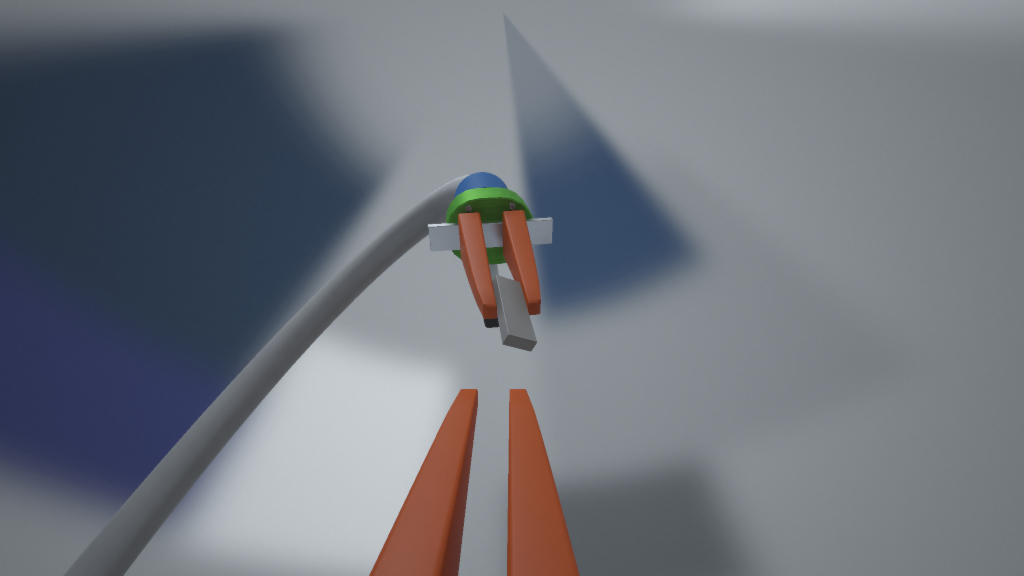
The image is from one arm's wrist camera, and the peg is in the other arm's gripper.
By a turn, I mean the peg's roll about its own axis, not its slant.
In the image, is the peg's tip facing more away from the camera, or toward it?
toward
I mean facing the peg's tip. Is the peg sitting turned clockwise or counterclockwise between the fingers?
clockwise
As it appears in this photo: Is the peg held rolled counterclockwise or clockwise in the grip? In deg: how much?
clockwise, 25°
